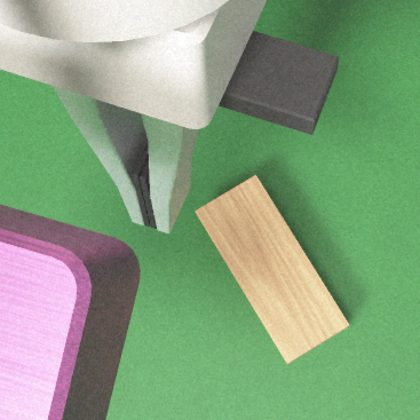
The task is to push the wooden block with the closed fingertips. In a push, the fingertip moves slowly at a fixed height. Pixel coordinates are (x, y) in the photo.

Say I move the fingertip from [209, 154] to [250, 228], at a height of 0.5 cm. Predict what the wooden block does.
It slides along with almost no turn.
